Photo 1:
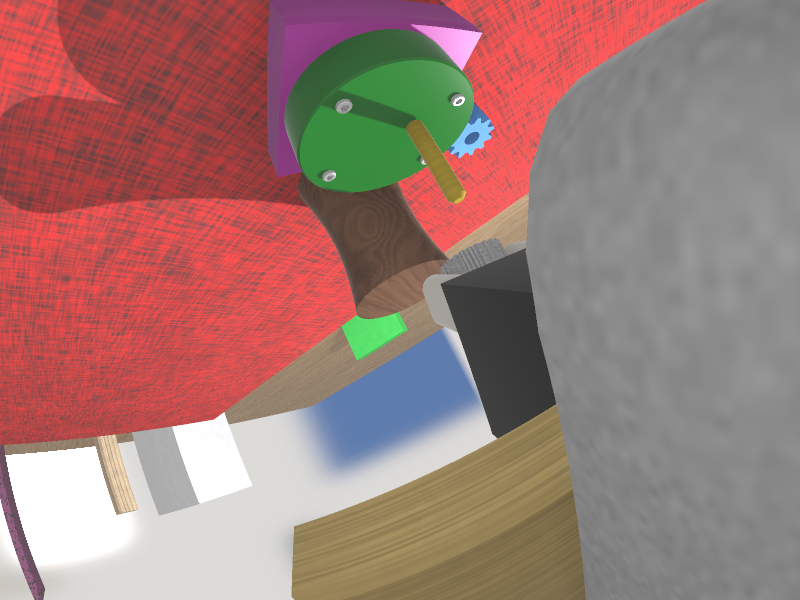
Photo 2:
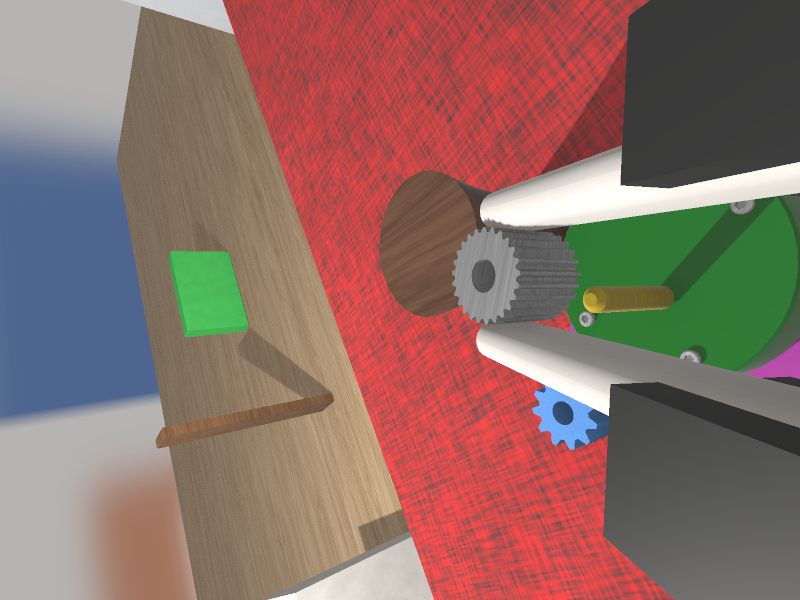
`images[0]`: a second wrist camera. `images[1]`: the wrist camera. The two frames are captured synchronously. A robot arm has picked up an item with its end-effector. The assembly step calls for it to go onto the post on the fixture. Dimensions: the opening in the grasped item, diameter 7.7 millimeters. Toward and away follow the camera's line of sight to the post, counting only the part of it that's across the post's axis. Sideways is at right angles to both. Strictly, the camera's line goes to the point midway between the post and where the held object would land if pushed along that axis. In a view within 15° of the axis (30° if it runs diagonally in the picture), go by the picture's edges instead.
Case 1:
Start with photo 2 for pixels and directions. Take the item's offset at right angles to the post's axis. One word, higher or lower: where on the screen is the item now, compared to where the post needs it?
higher

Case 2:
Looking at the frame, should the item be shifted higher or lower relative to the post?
Lower

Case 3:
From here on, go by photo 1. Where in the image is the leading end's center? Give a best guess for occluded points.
x=470, y=255

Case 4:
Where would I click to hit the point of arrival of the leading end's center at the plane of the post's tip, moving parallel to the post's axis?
x=443, y=205

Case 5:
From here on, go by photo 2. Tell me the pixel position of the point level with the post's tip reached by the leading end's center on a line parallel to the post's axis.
x=591, y=277

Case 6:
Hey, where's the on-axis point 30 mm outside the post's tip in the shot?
x=513, y=302

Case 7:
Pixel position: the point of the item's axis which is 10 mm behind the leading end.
x=513, y=276

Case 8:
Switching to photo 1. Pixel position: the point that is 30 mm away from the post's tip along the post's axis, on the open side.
x=500, y=275

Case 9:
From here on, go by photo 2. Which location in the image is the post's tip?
x=590, y=299

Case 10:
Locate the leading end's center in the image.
x=541, y=276

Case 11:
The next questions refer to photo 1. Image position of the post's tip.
x=459, y=200

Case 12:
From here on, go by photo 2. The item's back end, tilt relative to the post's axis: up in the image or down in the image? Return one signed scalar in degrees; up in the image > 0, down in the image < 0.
0

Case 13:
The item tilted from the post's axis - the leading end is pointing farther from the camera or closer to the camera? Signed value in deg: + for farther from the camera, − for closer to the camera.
0

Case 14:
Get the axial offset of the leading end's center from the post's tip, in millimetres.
20.0

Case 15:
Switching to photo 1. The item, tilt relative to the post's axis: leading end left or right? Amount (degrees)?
0 deg
